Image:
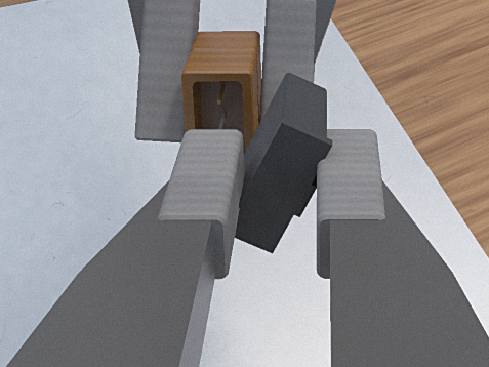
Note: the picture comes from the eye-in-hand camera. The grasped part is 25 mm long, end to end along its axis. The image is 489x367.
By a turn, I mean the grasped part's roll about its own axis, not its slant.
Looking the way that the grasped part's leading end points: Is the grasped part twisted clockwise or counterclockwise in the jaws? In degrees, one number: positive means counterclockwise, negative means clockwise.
-27
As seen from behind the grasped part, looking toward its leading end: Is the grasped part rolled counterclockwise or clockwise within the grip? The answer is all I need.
clockwise
